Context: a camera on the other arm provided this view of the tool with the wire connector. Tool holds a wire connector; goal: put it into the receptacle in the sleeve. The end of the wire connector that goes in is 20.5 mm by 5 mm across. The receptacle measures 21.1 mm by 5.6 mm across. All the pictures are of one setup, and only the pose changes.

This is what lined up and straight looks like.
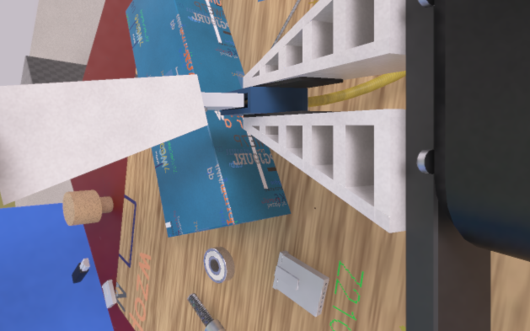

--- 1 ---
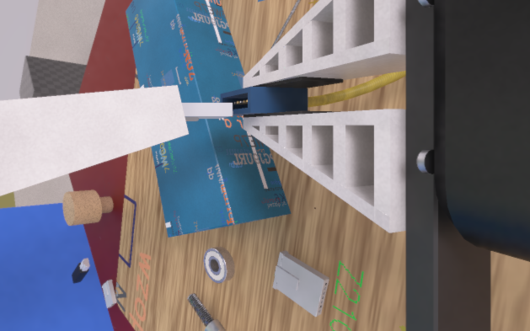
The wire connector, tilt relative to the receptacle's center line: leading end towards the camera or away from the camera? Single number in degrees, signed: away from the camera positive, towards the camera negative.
-12
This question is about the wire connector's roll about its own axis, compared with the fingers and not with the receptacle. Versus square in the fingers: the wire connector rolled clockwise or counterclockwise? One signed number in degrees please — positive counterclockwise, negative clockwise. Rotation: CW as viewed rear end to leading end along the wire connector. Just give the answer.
-1
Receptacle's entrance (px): (234, 102)
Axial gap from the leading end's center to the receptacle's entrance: 3.6 mm

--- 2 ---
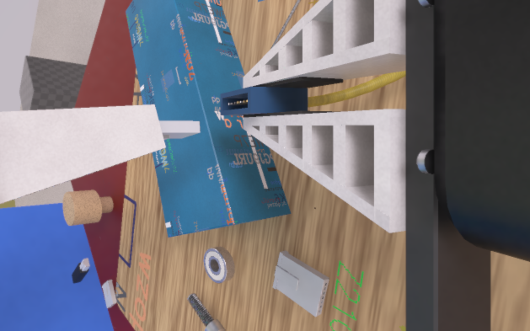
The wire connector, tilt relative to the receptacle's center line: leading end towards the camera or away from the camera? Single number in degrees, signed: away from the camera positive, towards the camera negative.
4
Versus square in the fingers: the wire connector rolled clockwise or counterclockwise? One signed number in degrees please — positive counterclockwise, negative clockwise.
0
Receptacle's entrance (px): (234, 102)
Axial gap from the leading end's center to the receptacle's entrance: 11.3 mm
